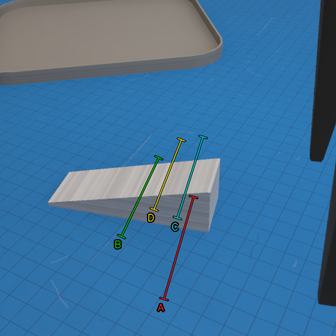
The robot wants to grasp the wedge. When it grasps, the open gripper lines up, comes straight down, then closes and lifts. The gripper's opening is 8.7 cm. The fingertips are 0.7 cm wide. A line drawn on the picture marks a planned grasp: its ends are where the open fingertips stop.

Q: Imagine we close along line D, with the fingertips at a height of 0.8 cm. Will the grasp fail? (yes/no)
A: yes
